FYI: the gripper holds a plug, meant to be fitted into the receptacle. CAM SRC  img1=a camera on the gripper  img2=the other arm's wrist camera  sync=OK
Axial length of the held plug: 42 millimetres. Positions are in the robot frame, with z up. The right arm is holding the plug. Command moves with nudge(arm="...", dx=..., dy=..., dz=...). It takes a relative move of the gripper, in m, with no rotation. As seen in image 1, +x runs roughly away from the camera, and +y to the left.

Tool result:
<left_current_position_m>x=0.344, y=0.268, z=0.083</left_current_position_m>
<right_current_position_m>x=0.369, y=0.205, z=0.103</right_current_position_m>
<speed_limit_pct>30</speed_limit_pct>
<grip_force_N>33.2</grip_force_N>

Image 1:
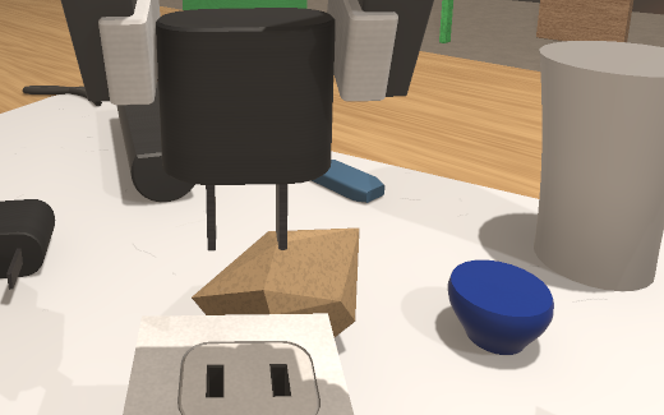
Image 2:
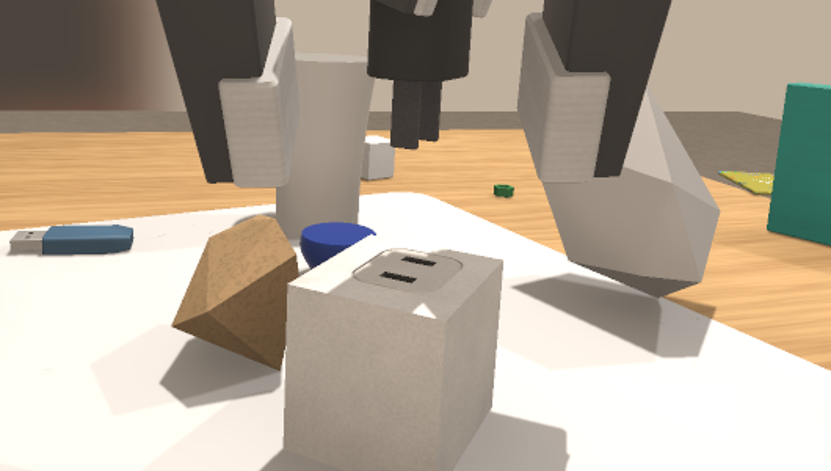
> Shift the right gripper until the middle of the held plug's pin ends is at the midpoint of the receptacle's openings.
nudge(arm="right", dx=0.000, dy=0.000, dz=-0.030)

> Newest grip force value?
33.2 N
